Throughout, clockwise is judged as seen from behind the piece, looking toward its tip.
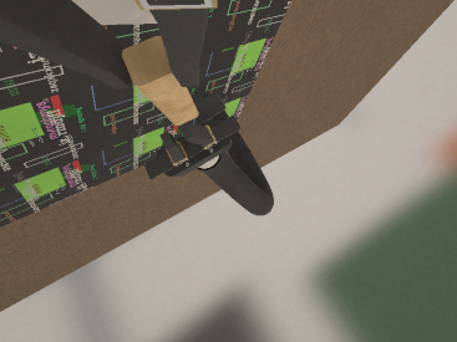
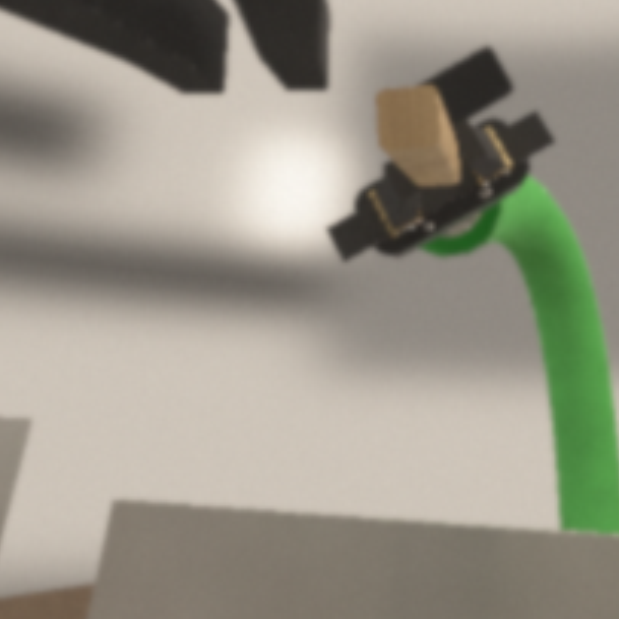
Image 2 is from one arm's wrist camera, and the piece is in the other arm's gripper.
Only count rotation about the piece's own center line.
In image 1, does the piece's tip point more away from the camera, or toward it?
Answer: away
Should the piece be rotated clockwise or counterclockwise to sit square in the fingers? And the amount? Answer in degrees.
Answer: clockwise, 24.7°
